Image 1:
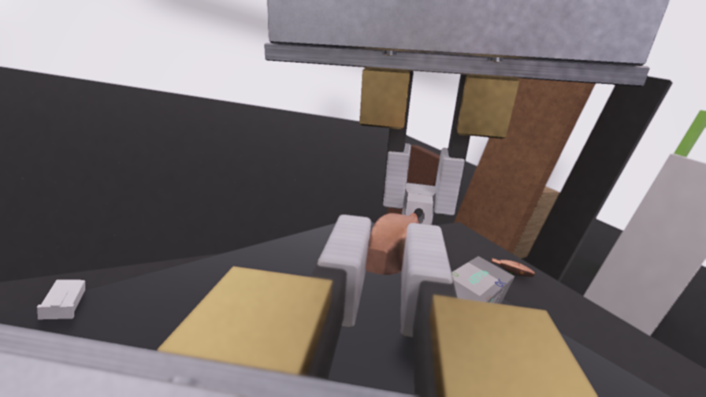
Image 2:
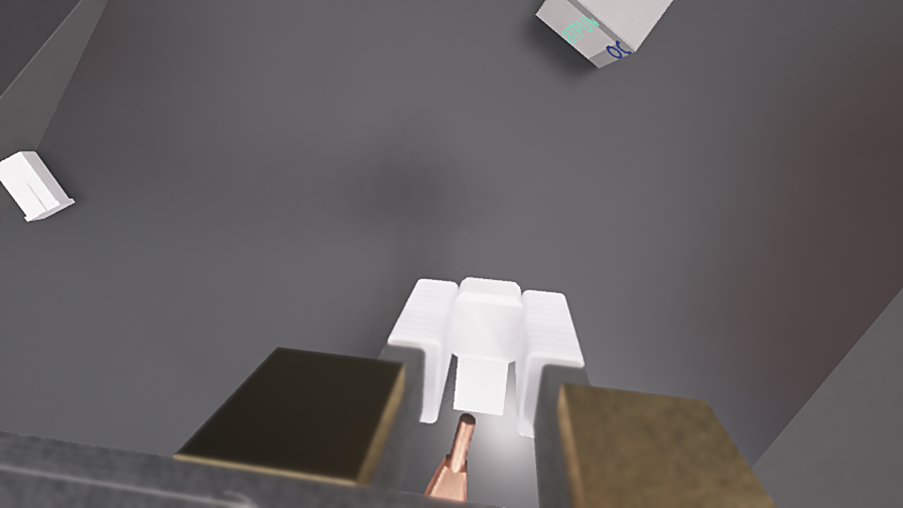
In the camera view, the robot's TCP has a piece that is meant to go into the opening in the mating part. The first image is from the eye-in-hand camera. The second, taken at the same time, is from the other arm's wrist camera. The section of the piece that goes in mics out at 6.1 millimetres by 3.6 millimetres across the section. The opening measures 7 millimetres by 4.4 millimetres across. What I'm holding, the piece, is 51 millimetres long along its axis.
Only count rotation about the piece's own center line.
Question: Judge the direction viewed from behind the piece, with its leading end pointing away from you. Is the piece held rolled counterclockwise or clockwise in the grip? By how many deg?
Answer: 1° clockwise
